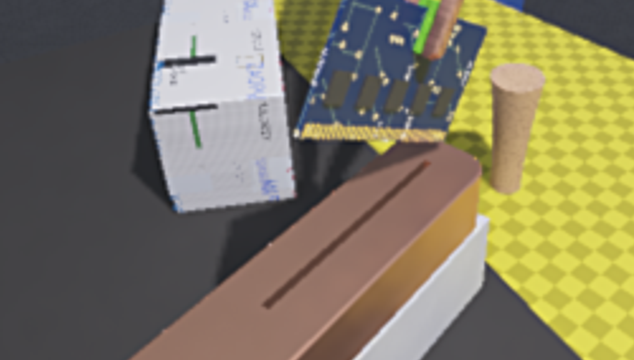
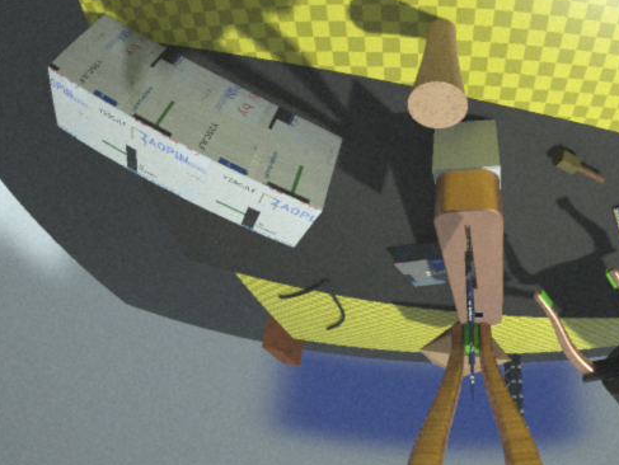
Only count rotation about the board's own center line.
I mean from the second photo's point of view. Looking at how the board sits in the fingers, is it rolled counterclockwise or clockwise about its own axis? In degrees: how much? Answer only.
0°
